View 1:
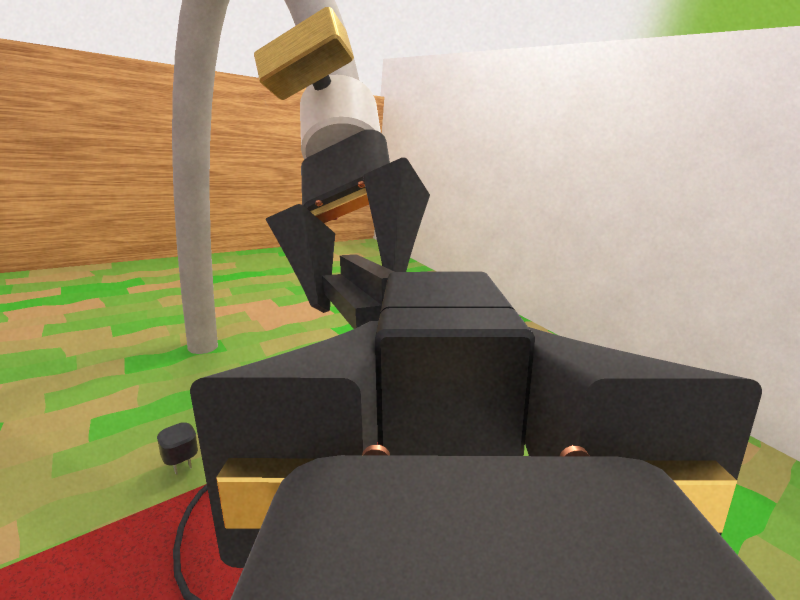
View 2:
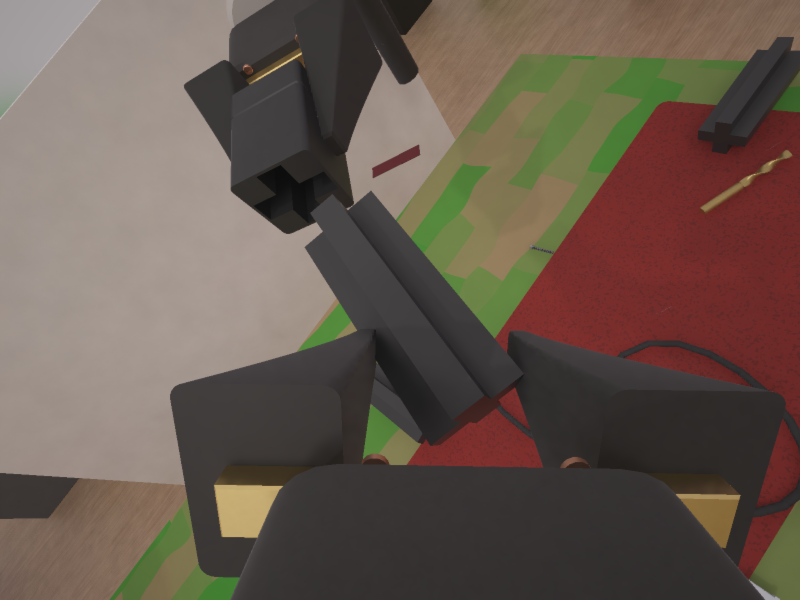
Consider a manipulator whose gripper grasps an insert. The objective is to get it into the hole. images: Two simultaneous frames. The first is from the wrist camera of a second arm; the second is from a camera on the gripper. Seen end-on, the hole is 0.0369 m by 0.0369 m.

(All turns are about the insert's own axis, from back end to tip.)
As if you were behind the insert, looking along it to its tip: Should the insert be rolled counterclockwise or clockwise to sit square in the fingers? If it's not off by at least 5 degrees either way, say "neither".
Clockwise
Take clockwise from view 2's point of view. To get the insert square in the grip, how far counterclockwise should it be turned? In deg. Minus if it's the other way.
-24
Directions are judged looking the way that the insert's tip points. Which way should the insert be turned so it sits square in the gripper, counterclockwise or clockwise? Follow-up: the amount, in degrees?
24 degrees clockwise
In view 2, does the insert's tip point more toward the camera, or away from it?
Away
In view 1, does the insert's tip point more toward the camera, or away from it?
Toward
